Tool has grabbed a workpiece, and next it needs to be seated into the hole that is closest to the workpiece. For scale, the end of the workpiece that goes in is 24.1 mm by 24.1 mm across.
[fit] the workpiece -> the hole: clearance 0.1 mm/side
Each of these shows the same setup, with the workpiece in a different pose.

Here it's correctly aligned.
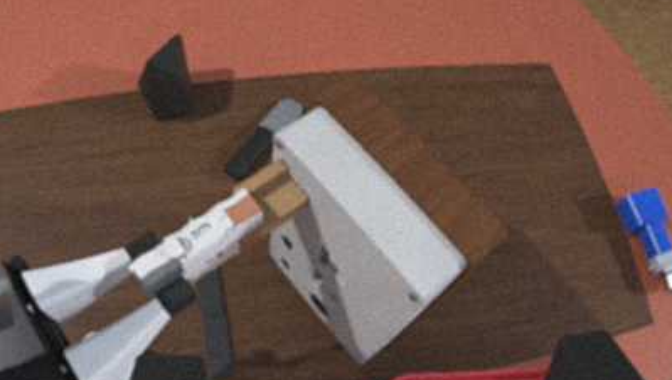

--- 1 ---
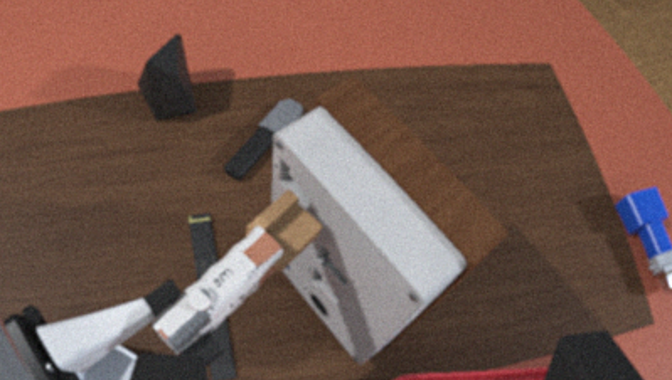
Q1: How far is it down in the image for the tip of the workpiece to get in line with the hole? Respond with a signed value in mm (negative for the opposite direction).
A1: -14.9
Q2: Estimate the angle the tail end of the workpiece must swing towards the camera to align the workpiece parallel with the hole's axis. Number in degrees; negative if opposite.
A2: -4
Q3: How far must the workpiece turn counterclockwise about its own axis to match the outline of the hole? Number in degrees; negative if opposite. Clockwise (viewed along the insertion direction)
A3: 3
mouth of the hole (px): (293, 186)
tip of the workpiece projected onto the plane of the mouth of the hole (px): (313, 208)
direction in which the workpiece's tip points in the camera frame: [0.70, -0.63, 0.34]
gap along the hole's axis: 6.1 mm

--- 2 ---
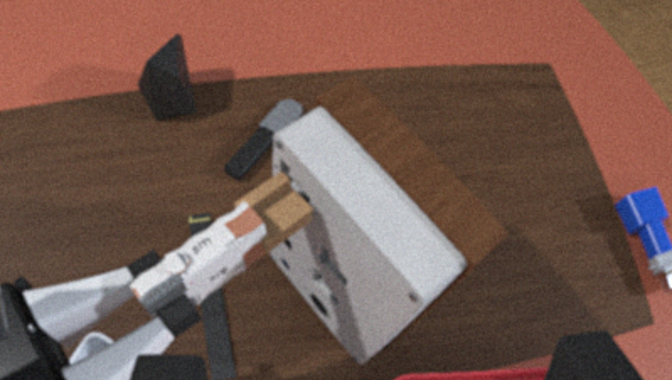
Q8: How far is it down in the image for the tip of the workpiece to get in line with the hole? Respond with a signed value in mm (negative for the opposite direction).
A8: -6.6
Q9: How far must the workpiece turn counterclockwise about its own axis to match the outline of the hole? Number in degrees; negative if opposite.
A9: -7
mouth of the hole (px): (293, 186)
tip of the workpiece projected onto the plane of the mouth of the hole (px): (304, 194)
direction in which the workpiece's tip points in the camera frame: [0.79, -0.55, 0.28]
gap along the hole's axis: 4.1 mm

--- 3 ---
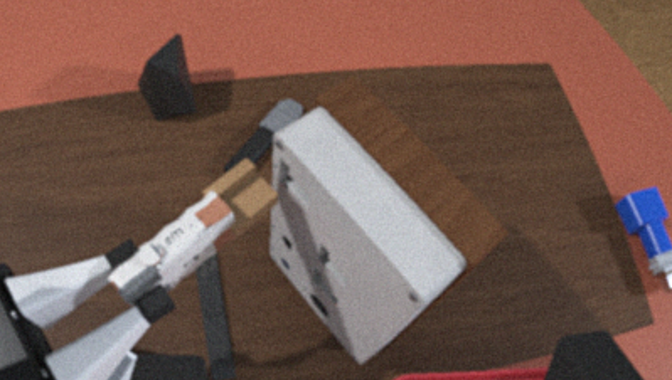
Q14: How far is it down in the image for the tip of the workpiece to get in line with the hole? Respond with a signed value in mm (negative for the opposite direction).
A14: 10.1
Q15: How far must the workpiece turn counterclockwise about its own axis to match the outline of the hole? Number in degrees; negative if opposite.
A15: 0
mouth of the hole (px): (293, 186)
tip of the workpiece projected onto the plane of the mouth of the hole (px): (280, 172)
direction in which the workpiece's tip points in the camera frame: [0.75, -0.61, 0.27]
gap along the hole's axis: 11.0 mm

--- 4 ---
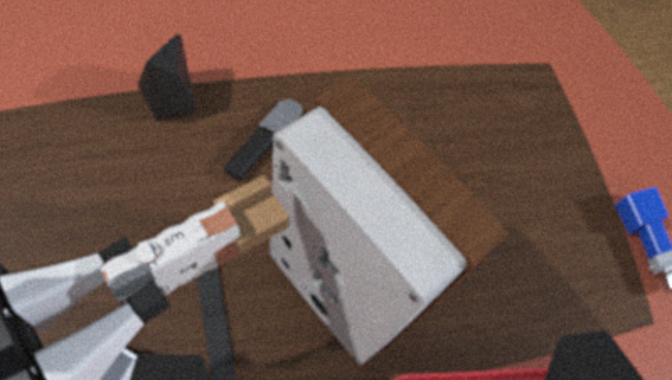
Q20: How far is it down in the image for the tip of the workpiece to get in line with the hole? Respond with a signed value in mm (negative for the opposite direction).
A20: -3.2
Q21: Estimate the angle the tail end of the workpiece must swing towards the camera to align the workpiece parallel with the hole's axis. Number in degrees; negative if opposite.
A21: 2
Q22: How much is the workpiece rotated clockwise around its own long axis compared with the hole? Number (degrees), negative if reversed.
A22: -5
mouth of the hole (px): (293, 186)
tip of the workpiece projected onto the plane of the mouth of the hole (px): (297, 191)
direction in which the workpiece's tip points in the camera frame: [0.86, -0.45, 0.24]
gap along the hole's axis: 13.1 mm

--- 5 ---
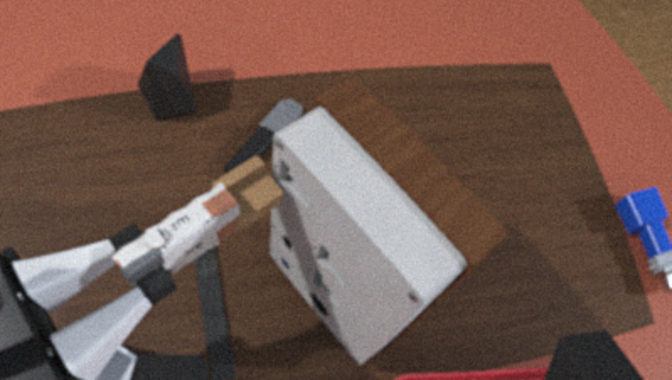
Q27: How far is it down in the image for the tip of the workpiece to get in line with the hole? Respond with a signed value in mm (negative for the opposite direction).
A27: 9.0
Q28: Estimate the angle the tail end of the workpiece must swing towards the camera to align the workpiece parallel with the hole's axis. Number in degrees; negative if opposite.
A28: 0
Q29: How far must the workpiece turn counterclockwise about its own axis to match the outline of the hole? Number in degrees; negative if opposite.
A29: 0
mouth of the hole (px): (293, 186)
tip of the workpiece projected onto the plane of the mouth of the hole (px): (276, 177)
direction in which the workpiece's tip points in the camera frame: [0.80, -0.53, 0.28]
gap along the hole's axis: 4.5 mm
